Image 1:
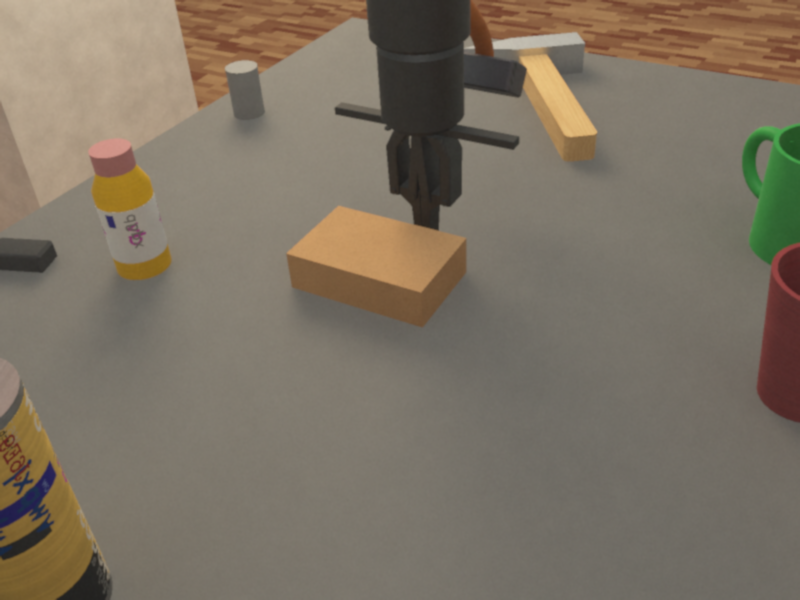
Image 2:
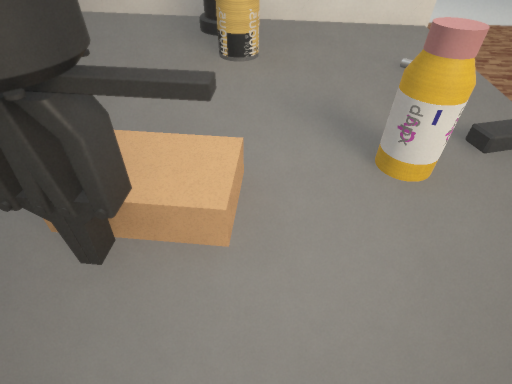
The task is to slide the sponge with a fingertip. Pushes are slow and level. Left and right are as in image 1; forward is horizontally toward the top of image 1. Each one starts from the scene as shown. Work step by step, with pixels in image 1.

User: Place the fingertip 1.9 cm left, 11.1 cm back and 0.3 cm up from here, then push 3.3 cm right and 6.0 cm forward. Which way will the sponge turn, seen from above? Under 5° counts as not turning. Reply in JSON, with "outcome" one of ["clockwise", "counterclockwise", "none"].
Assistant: Center of mass: (378, 263)
Path: (401, 332) to (449, 273)
Looking along the push, its line passes 4.9 cm right of the center of mass.
Pushing on the right turns it counterclockwise.
Answer: {"outcome": "counterclockwise"}

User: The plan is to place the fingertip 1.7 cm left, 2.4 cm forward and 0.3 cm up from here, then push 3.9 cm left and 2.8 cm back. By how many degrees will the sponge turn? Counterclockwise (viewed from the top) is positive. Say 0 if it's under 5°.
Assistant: Center of mass: (378, 263)
Path: (403, 217) to (350, 240)
Looking along the push, its line passes 4.1 cm right of the center of mass.
Pushing on the right turns it counterclockwise.
Answer: 19

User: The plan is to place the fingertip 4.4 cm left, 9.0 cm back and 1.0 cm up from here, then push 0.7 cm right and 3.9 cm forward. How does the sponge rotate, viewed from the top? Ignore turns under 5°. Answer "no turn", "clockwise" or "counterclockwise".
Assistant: Center of mass: (378, 263)
Path: (362, 305) to (375, 270)
Looking along the push, its line passes 0.1 cm right of the center of mass.
That leaves almost no lever to turn it.
Answer: no turn

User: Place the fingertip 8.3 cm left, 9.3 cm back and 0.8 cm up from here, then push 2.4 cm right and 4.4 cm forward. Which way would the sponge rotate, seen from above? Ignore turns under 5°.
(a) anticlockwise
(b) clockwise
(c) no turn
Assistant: Center of mass: (378, 263)
Path: (302, 312) to (343, 270)
Looking along the push, its line passes 1.5 cm left of the center of mass.
Pushing on the left turns it clockwise.
Answer: b

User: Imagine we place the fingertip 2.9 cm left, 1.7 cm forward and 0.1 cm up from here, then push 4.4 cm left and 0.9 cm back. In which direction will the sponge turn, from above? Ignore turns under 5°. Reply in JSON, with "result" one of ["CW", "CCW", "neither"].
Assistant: Center of mass: (378, 263)
Path: (388, 226) to (330, 235)
Looking along the push, its line passes 5.2 cm right of the center of mass.
Pushing on the right turns it counterclockwise.
Answer: {"result": "CCW"}
